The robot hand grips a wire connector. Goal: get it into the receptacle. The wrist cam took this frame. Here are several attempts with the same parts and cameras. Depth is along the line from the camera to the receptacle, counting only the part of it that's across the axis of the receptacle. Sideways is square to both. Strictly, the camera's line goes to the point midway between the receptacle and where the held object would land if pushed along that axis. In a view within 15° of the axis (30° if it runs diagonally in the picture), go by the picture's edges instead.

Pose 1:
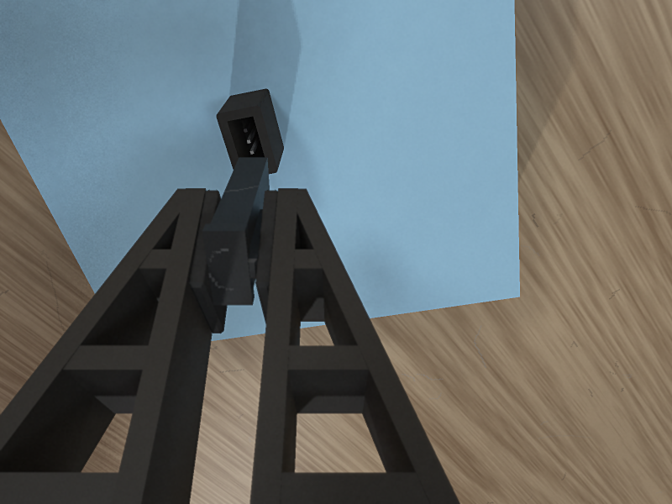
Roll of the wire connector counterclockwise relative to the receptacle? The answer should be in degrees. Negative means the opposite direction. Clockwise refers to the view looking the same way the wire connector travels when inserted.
-11
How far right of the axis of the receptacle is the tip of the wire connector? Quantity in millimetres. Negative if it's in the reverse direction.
4
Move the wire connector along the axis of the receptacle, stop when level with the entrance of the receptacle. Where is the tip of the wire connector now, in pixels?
(269, 145)

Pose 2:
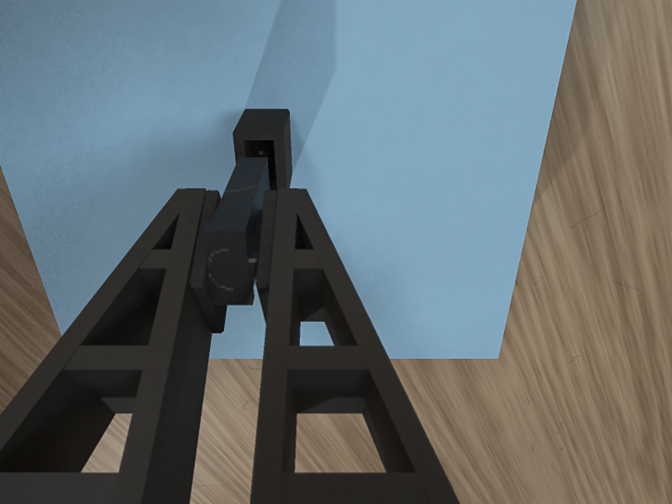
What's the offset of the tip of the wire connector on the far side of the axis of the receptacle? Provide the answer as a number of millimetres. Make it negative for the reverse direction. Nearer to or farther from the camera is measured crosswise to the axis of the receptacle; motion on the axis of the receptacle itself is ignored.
0
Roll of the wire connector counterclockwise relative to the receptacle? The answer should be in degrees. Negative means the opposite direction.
0
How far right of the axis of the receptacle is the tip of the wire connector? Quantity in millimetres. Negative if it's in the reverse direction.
0
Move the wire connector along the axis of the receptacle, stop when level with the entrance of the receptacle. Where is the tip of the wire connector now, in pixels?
(261, 168)

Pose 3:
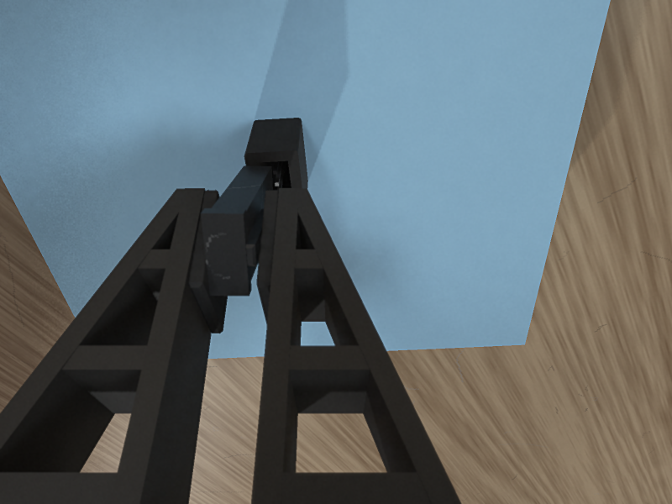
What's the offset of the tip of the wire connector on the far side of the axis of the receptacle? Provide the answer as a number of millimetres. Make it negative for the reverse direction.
1
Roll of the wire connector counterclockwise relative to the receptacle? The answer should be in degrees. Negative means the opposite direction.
-3
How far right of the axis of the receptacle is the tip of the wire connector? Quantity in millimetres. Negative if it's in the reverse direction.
-3
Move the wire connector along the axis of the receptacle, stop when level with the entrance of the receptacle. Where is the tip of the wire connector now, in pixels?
(260, 189)

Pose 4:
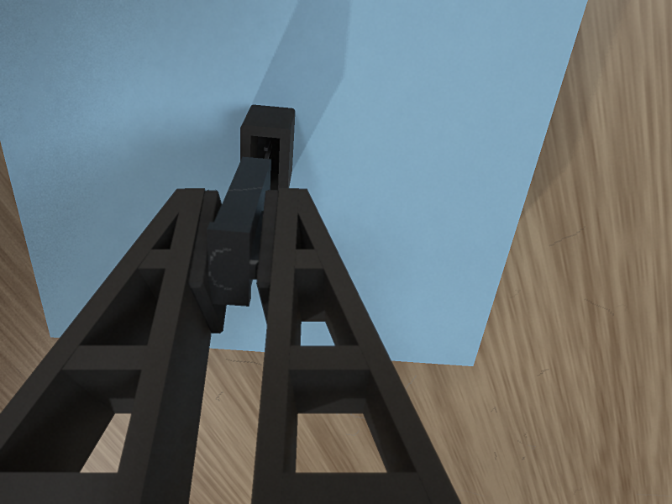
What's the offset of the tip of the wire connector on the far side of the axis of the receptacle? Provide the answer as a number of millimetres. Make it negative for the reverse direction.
0
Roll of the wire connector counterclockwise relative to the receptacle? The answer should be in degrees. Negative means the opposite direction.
0
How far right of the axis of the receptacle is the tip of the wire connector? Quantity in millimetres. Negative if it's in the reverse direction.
0
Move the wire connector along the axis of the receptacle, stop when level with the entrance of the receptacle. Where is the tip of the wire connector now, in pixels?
(263, 163)

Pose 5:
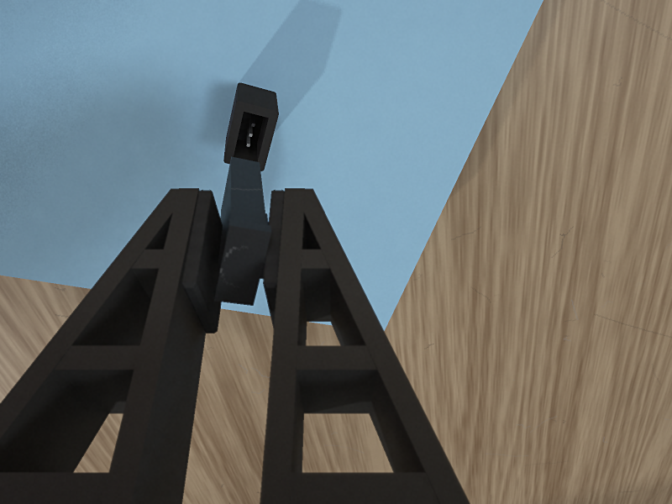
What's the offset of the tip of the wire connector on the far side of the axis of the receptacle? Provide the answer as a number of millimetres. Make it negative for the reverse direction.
-2
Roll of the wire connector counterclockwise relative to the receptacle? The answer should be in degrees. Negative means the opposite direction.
1
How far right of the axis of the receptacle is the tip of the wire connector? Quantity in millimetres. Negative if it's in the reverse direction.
-2
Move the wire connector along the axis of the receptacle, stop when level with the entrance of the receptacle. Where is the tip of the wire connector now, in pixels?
(242, 129)

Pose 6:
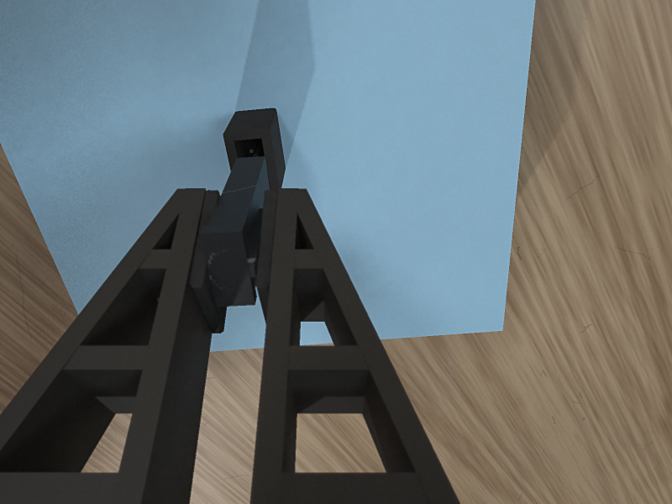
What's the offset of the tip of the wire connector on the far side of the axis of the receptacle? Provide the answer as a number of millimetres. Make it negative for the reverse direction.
-3
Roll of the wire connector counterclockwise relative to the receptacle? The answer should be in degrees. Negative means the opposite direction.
-2
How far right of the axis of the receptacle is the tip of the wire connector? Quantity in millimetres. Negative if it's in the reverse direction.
2
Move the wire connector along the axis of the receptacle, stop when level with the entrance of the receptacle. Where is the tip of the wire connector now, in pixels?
(264, 153)
